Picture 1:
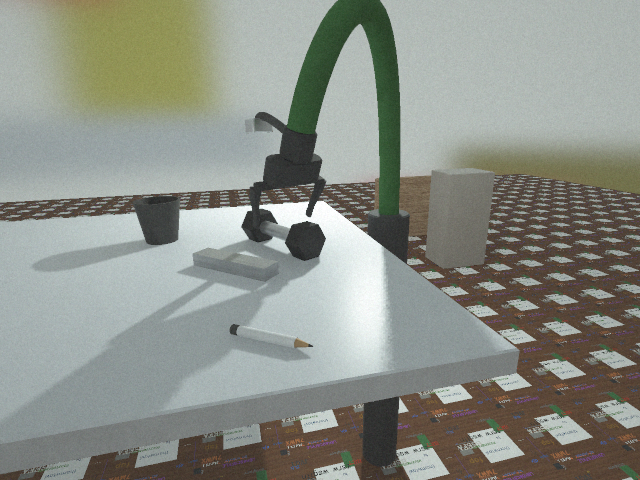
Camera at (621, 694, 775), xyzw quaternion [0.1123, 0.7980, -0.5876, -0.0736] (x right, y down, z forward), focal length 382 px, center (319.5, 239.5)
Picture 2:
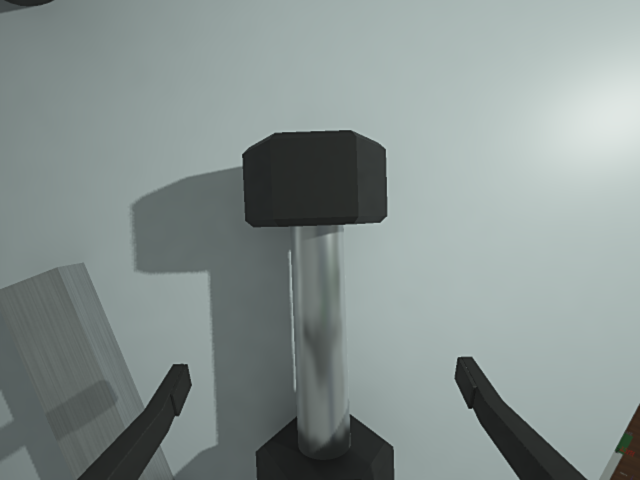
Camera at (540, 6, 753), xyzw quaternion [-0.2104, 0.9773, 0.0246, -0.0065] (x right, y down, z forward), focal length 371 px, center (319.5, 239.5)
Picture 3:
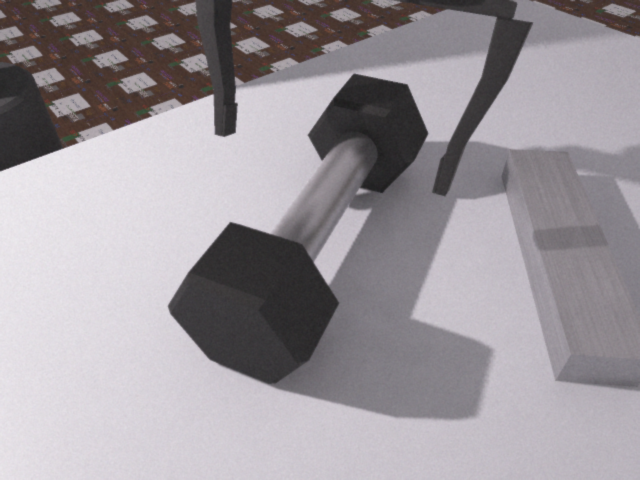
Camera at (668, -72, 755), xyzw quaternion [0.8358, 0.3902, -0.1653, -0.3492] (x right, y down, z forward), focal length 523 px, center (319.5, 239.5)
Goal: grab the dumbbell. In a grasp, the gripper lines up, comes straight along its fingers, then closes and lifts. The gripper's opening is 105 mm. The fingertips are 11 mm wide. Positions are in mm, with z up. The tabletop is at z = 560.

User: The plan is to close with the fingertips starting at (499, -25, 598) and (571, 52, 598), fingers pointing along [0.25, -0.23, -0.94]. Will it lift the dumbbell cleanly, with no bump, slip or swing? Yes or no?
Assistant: No
